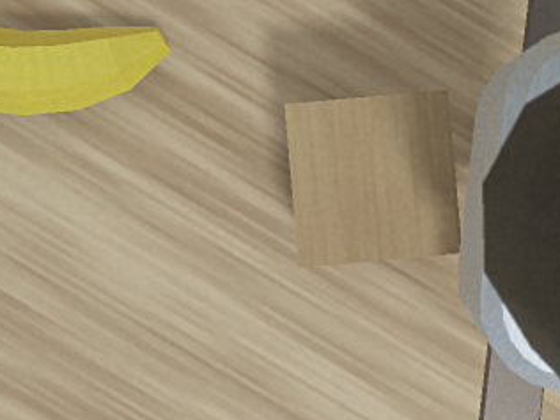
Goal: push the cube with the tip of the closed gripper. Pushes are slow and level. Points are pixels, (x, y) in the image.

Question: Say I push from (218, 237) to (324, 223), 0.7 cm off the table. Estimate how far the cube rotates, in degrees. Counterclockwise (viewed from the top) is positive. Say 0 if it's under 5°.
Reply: 6
